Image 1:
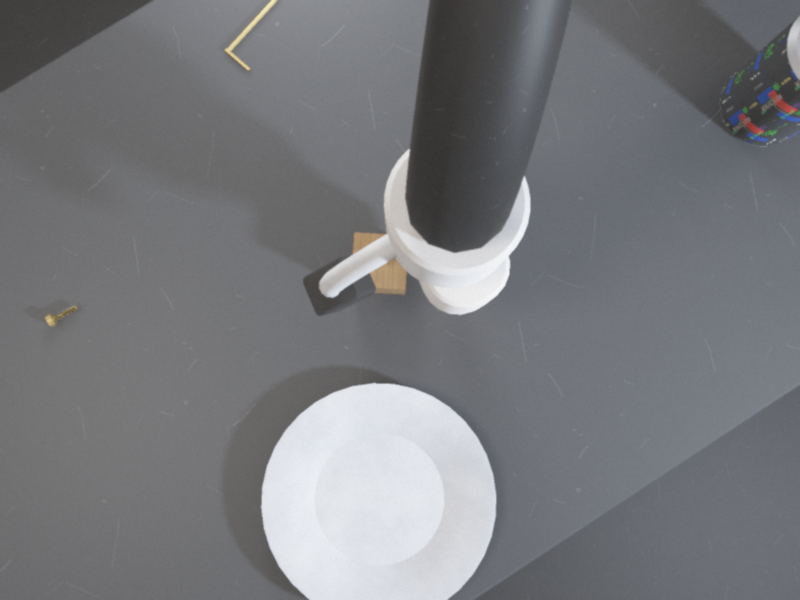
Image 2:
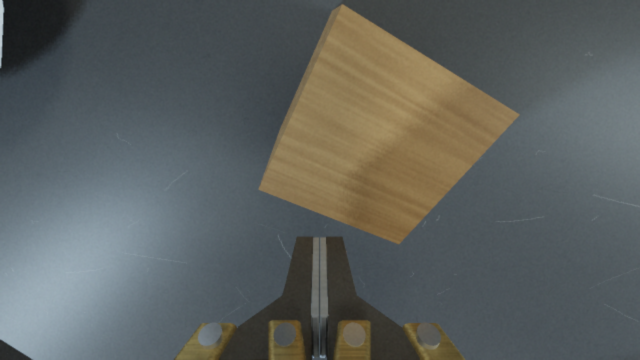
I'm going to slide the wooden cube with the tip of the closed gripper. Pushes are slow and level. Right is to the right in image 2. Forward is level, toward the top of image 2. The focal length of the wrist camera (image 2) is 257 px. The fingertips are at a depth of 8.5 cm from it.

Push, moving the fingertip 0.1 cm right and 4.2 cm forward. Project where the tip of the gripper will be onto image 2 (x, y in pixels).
(323, 141)

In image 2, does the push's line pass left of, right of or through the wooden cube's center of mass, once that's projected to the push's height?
Left of it

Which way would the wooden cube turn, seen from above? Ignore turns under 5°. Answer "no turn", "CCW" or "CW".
CW

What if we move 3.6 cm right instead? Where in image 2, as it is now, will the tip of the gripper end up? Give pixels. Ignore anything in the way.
(430, 258)

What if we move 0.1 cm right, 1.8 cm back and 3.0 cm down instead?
(321, 234)
